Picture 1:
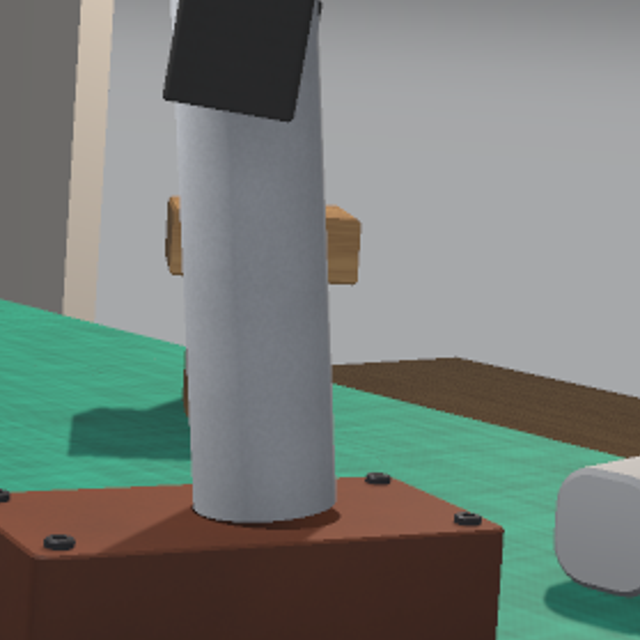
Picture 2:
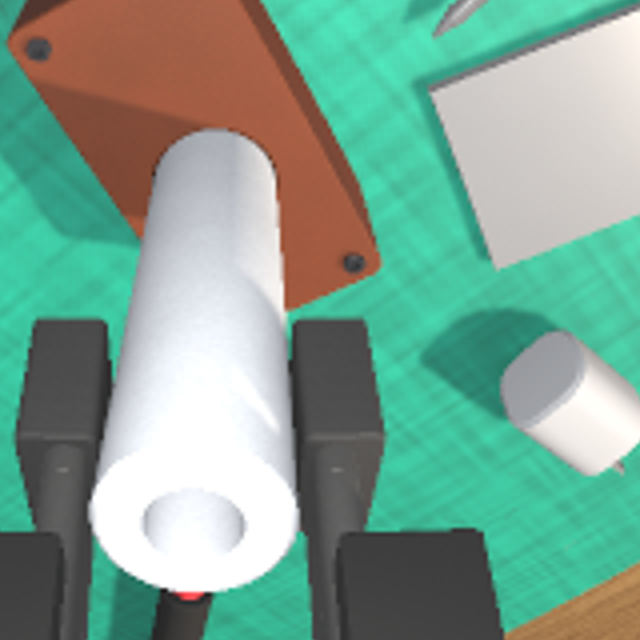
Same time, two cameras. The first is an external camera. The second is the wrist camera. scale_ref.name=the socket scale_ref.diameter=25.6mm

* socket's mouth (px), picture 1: [265, 511]
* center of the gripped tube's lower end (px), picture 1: [265, 502]
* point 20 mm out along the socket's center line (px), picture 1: [273, 395]
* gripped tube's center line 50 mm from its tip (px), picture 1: [253, 212]
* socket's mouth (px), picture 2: [214, 184]
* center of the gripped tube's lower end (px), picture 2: [214, 186]
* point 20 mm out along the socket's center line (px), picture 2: [216, 237]
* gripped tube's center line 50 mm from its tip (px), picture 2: [206, 316]
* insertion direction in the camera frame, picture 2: [0.00, -0.58, 0.82]
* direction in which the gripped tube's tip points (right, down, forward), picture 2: [0.04, -0.49, 0.87]
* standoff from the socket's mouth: 1.5 mm
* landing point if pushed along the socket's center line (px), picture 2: [214, 182]
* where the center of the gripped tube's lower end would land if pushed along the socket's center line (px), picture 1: [264, 511]
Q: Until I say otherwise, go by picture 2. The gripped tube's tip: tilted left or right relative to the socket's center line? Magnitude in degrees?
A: right, 2°
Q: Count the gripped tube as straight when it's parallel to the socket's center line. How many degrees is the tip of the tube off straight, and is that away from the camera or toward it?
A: 6°, away from the camera
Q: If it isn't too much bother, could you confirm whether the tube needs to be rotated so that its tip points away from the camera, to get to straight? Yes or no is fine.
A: No
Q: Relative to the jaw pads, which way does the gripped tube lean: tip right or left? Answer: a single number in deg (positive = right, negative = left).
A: 2
